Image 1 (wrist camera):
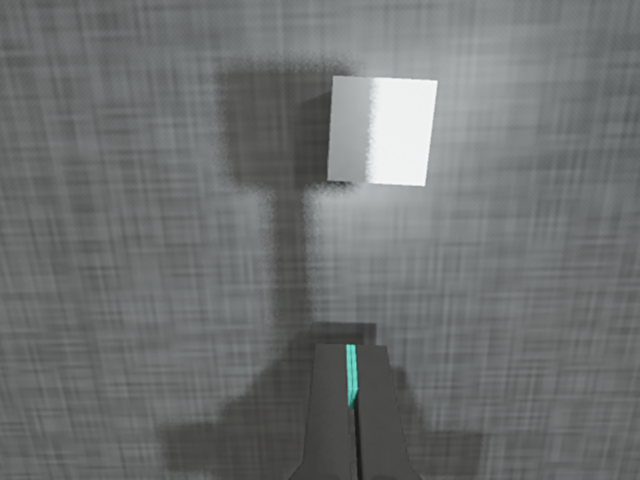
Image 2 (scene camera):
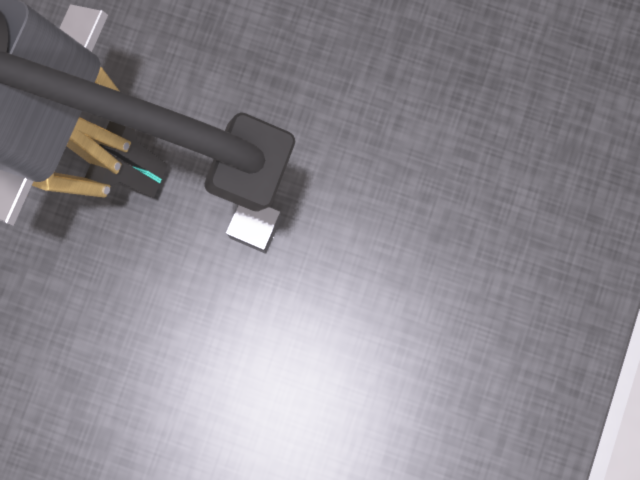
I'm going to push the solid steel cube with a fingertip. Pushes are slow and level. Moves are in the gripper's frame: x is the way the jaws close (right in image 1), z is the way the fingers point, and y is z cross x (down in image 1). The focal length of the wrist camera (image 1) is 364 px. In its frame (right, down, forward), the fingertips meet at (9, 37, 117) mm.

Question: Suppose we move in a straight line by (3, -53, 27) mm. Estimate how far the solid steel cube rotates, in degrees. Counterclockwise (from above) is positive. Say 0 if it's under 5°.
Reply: 0
